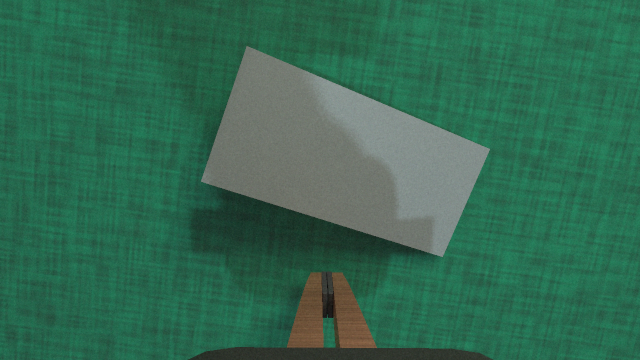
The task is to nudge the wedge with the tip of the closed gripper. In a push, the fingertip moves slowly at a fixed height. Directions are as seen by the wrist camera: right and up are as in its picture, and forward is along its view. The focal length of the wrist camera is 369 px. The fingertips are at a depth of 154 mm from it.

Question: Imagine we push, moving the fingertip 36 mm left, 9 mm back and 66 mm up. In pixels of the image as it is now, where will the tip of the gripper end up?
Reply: (234, 120)

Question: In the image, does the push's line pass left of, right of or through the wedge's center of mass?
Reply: Left of it

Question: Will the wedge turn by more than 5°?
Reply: Yes

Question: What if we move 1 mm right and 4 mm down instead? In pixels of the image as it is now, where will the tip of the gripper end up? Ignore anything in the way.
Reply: (327, 291)
